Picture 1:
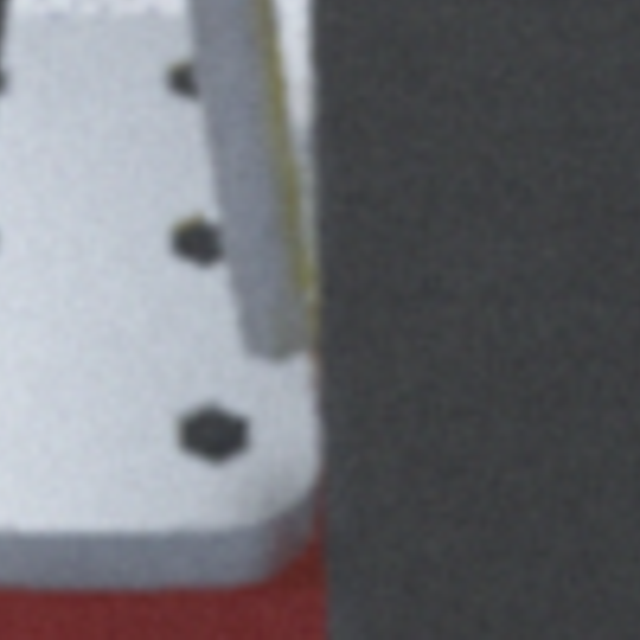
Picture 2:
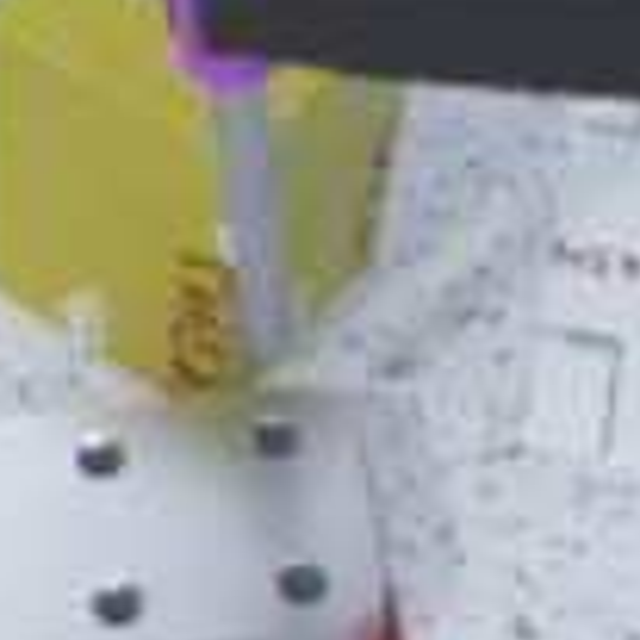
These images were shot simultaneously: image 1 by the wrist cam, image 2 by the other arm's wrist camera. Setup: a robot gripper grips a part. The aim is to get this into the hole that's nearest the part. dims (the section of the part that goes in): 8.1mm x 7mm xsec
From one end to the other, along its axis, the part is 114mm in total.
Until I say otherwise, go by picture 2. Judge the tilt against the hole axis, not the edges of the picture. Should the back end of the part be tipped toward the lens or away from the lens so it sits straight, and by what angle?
Away from the lens, 5.6°
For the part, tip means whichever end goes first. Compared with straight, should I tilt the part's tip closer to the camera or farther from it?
Closer to the camera.
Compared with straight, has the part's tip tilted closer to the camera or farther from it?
Farther from the camera.
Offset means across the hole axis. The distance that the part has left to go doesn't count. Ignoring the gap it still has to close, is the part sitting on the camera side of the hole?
No
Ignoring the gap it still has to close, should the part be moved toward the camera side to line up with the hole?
Yes
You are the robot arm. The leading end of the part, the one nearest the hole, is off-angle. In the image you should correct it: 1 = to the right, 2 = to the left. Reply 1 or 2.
2
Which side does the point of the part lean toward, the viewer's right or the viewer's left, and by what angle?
The viewer's right, 3.5°
